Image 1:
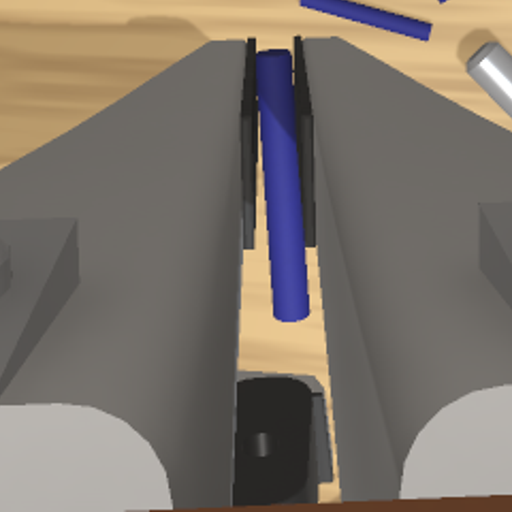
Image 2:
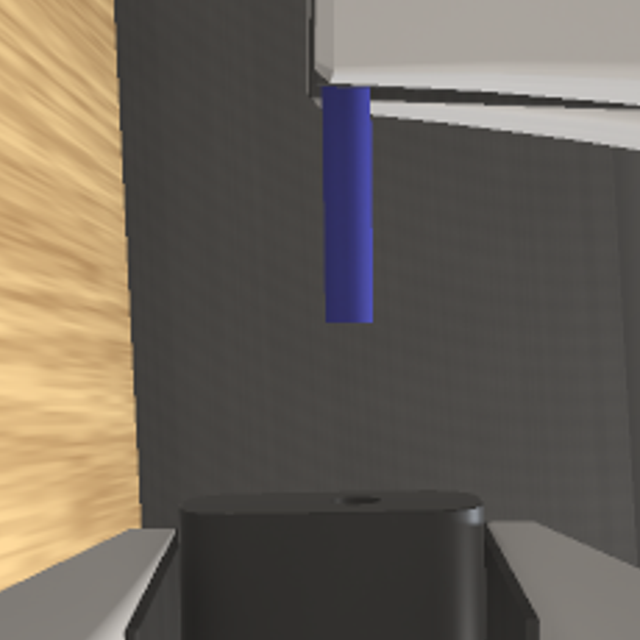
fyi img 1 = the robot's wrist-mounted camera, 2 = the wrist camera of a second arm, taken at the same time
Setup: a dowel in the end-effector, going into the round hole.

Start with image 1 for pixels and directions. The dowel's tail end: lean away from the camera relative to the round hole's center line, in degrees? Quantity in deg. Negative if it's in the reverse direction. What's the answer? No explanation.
0
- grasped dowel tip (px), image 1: [291, 313]
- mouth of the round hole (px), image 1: [260, 444]
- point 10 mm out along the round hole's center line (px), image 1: [255, 383]
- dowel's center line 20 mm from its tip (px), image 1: [282, 188]
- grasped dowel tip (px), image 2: [349, 322]
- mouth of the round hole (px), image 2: [355, 500]
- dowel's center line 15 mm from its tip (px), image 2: [347, 197]
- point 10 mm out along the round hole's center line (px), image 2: [354, 415]
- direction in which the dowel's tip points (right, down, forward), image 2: [0.01, 1.00, 0.06]
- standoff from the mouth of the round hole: 20.8 mm
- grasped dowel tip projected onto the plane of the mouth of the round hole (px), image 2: [351, 492]
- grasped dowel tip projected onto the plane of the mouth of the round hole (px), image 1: [300, 442]
